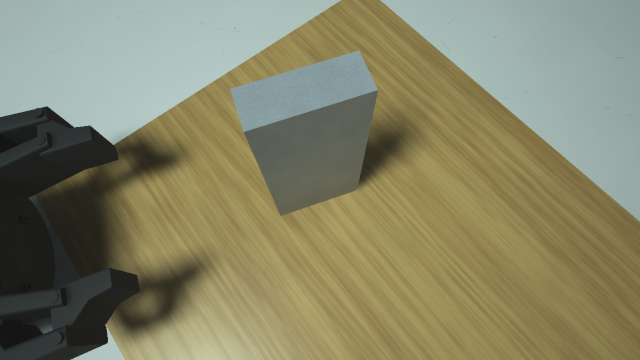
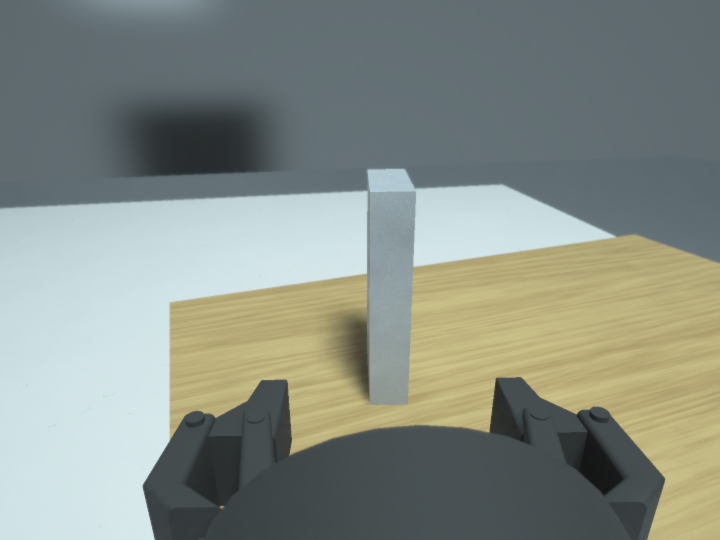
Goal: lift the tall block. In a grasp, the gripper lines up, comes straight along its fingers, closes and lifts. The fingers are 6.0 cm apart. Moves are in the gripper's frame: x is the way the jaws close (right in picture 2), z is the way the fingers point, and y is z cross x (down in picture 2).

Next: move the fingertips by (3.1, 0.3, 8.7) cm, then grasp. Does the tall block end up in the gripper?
No.

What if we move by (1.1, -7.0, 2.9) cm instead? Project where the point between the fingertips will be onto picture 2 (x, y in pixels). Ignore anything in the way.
(425, 154)

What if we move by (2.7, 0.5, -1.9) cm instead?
(498, 471)
